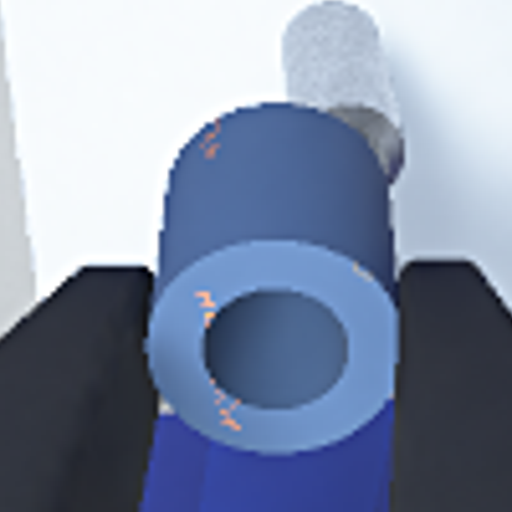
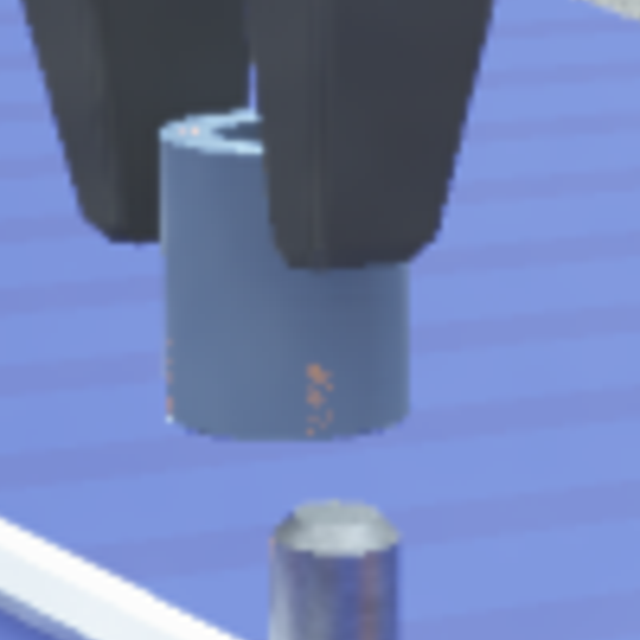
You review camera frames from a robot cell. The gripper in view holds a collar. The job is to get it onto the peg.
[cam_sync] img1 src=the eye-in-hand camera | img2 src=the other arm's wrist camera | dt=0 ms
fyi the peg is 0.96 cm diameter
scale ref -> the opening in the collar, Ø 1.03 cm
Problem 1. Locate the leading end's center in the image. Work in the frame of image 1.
(277, 201)
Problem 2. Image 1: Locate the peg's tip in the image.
(350, 164)
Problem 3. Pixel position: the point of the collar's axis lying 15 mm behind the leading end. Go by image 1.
(275, 303)
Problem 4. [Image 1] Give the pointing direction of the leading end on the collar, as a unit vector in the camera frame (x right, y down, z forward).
[-0.06, -0.49, 0.87]
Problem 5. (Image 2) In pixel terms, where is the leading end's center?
(288, 414)
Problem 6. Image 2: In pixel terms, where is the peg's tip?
(336, 513)
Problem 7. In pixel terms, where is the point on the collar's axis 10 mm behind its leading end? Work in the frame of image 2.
(286, 282)
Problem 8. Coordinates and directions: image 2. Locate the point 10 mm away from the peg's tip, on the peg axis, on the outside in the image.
(337, 381)
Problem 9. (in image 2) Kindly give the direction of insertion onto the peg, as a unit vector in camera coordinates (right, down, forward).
[-0.05, 0.95, 0.32]
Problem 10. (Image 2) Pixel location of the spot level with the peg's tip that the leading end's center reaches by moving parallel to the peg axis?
(288, 492)
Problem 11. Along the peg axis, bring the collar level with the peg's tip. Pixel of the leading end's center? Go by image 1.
(274, 166)
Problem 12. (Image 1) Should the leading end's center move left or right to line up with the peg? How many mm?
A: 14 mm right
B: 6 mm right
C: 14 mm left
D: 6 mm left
B
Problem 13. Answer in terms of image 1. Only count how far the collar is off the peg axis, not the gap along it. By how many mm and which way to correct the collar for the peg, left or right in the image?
6 mm right
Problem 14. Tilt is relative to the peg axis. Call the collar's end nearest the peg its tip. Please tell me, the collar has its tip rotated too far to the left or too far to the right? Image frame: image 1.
Too far to the right.
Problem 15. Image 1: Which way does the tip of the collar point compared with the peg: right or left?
Right
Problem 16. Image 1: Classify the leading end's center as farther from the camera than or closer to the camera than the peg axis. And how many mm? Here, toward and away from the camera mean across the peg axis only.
1 mm closer
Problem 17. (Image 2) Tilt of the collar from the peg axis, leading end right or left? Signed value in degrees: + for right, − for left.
1
